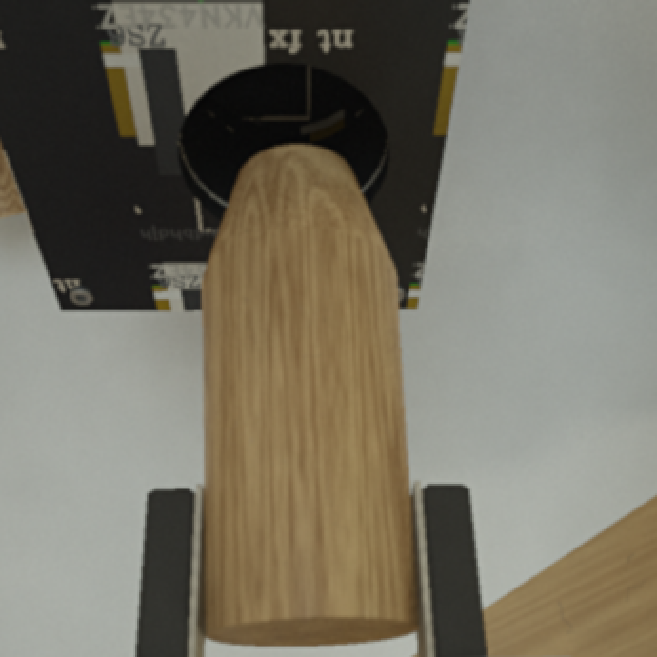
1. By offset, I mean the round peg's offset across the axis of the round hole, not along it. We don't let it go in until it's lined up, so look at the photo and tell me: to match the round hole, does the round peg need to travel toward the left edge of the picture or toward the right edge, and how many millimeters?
Toward the left edge, 1.9 mm

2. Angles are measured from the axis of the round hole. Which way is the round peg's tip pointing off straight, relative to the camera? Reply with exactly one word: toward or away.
toward

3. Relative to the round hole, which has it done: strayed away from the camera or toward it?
toward

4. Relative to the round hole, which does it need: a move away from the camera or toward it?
away

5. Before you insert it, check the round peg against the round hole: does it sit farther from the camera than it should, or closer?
Closer
